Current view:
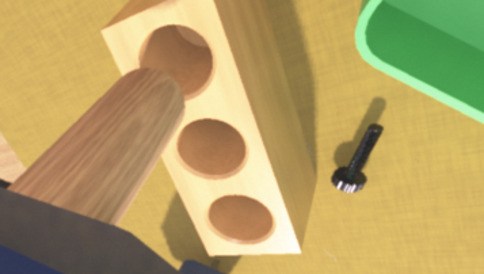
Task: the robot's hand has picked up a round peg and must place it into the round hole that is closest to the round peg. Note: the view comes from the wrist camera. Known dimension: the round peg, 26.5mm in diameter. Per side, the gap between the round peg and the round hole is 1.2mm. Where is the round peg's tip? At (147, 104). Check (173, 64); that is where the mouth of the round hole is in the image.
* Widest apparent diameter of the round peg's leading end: 69 px
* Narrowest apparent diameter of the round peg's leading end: 64 px
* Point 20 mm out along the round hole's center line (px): (155, 91)
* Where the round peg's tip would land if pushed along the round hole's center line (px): (172, 67)
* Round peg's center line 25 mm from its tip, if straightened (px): (120, 146)
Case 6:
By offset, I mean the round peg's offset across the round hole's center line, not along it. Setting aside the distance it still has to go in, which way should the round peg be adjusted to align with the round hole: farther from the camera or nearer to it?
Nearer
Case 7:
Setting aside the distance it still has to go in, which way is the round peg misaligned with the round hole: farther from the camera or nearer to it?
Farther
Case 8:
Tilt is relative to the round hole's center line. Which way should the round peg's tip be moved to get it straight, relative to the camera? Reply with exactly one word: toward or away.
toward
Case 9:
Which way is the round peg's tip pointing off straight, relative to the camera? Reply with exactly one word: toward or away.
away
